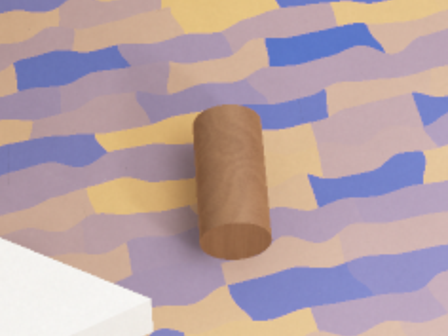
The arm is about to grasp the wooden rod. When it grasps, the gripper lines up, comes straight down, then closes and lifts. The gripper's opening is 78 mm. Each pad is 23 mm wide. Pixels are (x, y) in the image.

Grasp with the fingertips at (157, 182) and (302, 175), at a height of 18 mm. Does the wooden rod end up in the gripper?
Yes.
